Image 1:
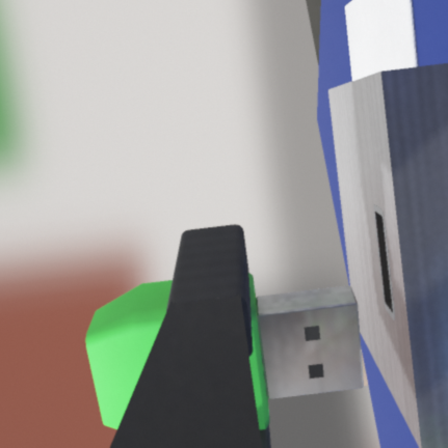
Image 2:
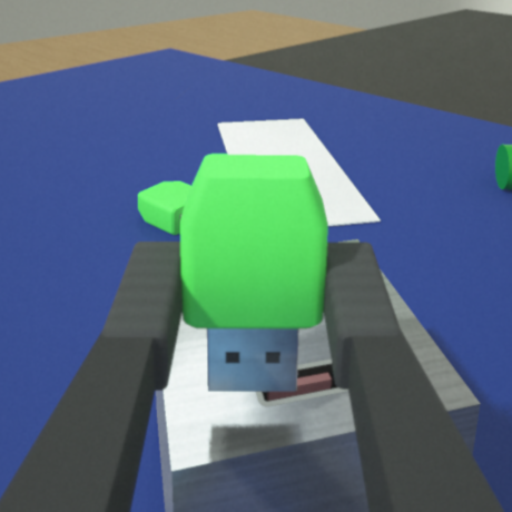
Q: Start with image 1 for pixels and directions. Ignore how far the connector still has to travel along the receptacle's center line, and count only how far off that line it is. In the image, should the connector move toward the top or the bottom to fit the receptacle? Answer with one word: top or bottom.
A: top
